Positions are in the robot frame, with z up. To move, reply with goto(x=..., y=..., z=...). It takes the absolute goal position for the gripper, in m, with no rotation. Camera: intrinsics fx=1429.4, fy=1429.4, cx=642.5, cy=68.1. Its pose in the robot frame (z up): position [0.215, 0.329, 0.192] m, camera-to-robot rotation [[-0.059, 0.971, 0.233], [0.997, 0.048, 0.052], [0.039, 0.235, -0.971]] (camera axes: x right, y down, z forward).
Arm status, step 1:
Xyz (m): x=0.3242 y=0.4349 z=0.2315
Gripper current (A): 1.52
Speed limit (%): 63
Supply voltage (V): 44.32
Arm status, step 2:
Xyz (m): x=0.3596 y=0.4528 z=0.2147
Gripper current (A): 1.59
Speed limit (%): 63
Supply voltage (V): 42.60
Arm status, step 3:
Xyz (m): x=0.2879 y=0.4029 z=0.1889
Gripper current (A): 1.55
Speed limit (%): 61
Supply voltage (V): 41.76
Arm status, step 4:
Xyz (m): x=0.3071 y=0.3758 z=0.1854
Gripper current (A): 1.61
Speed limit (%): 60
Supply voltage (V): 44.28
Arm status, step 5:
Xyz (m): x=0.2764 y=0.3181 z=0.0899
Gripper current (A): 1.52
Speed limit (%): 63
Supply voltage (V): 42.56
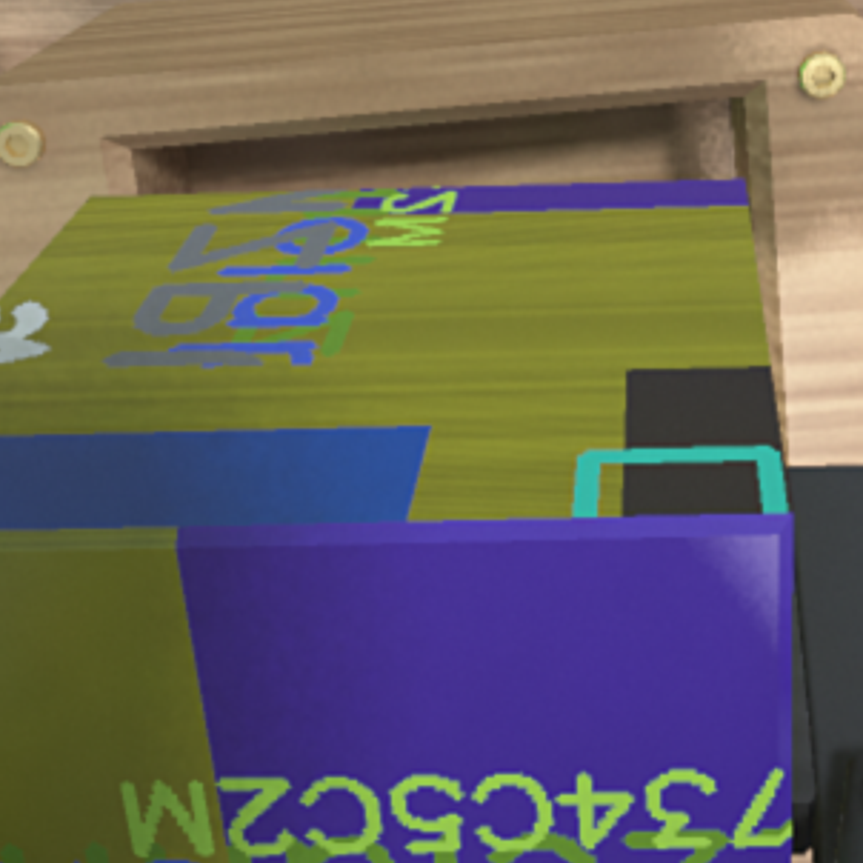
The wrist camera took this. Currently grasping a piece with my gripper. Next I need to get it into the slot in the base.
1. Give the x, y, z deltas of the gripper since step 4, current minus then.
x=-0.0307 y=-0.0577 z=-0.0955
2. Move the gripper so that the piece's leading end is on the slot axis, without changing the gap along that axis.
goto(x=0.2772, y=0.3194, z=0.0899)
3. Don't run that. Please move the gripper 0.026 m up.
goto(x=0.2764, y=0.3181, z=0.1159)
